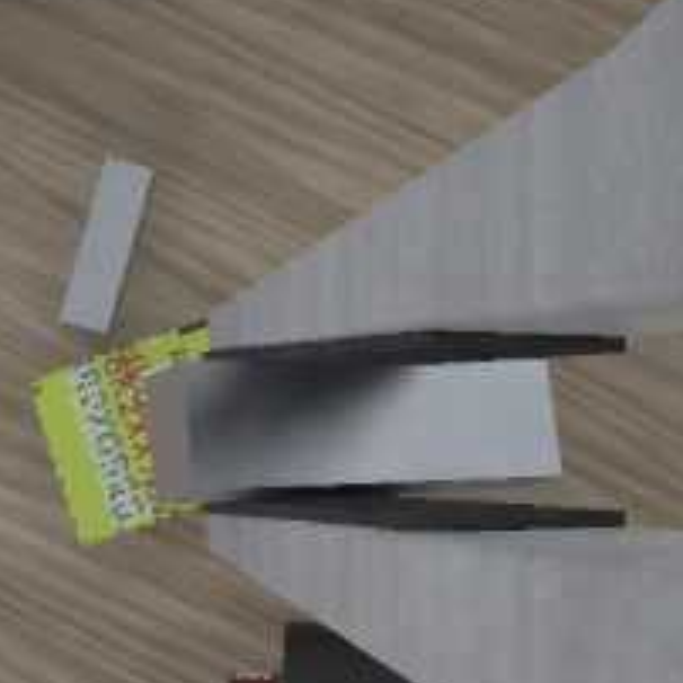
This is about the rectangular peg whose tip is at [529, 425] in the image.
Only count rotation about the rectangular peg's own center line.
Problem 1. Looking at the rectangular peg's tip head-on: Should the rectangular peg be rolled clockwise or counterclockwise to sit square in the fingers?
Counterclockwise
